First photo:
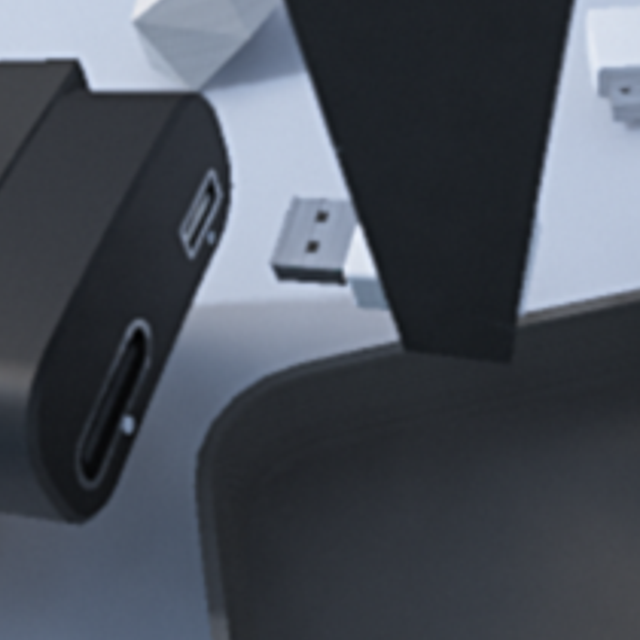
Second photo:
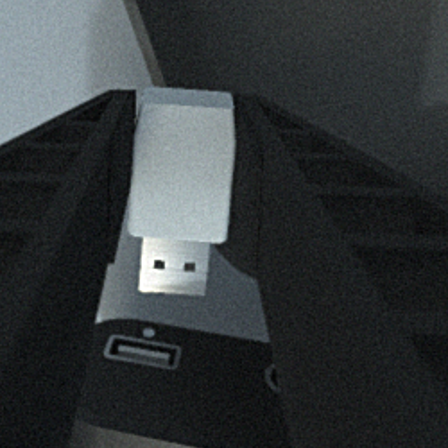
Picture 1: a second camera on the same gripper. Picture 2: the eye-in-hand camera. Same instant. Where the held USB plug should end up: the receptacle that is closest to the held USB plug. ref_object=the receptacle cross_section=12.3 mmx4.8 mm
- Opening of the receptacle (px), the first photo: x=201, y=213
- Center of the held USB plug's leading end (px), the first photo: x=283, y=238
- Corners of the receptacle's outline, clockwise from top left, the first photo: x=211, y=173, x=218, y=196, x=191, y=253, x=183, y=230
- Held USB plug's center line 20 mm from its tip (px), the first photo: x=417, y=247
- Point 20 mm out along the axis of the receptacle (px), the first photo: x=325, y=219
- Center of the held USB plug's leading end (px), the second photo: x=172, y=286
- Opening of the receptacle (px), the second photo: x=142, y=351
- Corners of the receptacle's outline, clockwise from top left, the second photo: x=114, y=337, x=177, y=349, x=173, y=366, x=107, y=354
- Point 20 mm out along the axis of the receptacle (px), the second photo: x=148, y=256
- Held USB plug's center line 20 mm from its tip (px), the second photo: x=180, y=185
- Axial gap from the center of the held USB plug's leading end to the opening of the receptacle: 15.0 mm
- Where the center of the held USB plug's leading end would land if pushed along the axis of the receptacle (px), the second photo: x=167, y=357
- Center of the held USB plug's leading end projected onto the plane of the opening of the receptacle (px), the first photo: x=189, y=233
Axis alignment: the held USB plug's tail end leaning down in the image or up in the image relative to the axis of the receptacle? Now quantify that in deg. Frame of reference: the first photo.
0°
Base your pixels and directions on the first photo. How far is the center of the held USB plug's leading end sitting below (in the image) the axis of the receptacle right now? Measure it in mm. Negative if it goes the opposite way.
3.1
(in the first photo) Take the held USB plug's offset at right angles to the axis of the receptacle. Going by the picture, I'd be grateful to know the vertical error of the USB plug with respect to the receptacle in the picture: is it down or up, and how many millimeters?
Down, 3.1 mm
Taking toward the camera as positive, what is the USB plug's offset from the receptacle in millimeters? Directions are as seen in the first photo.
3.6 mm
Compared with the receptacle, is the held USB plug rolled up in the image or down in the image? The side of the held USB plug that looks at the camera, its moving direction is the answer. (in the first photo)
Down
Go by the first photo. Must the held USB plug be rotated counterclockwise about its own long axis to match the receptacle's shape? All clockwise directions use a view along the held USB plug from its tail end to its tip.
No
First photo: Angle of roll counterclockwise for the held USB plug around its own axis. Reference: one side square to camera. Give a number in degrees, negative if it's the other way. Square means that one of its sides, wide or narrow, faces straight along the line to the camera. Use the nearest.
-35
